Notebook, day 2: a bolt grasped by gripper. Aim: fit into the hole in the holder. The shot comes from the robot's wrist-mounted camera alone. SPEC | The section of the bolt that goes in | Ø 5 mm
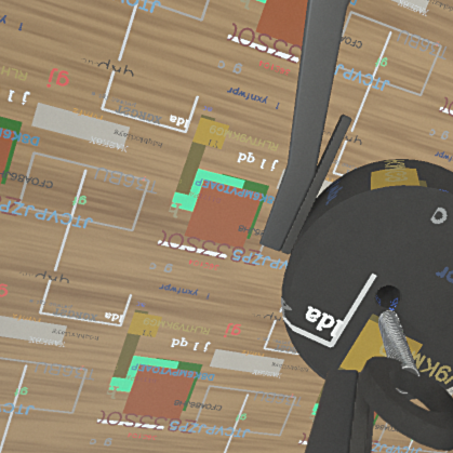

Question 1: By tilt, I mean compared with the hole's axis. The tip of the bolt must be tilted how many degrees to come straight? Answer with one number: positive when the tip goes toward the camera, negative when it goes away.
+14.5°
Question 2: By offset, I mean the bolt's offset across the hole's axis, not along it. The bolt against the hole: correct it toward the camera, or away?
toward the camera
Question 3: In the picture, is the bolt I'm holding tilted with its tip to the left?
Yes
